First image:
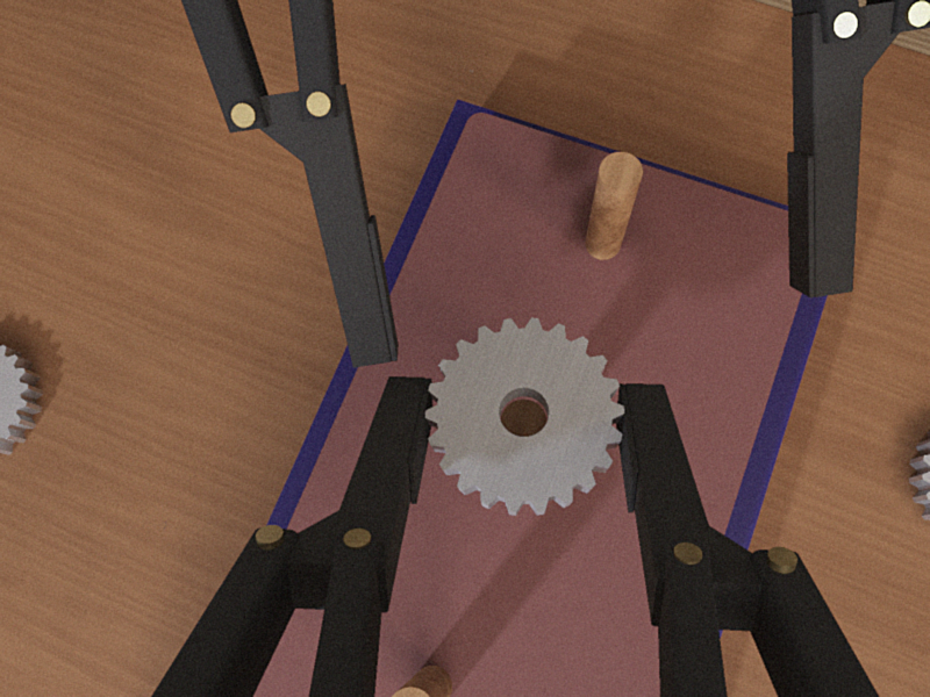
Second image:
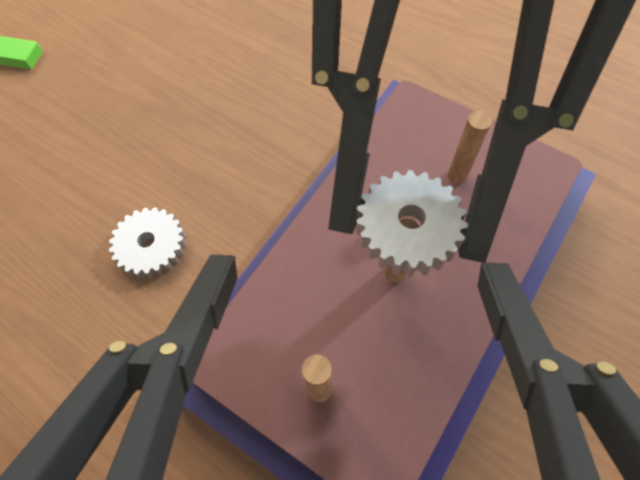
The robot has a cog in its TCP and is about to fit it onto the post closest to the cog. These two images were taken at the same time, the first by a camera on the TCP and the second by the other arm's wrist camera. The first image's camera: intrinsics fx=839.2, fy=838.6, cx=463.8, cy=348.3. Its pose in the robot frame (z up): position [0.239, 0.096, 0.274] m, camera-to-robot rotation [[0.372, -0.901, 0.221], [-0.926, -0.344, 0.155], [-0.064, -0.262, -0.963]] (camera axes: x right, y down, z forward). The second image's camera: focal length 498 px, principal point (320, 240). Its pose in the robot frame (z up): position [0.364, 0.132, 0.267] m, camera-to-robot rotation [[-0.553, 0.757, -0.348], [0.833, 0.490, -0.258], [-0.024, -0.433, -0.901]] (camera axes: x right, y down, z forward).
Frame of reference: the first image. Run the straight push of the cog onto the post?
Yes. It's lined up and straight, so guide it straight on.
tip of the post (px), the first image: (523, 421)
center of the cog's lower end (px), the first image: (523, 420)
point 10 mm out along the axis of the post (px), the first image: (524, 413)
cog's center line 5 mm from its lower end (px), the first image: (523, 415)
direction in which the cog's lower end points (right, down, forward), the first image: [0.06, 0.26, 0.96]
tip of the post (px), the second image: (407, 230)
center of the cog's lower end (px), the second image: (408, 227)
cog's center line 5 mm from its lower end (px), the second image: (410, 221)
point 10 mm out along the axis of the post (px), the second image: (411, 218)
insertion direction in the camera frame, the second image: [0.02, 0.43, 0.90]
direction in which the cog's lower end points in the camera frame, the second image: [0.02, 0.43, 0.90]
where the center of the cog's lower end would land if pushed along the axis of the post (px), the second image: (407, 230)
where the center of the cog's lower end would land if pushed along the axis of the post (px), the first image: (523, 421)
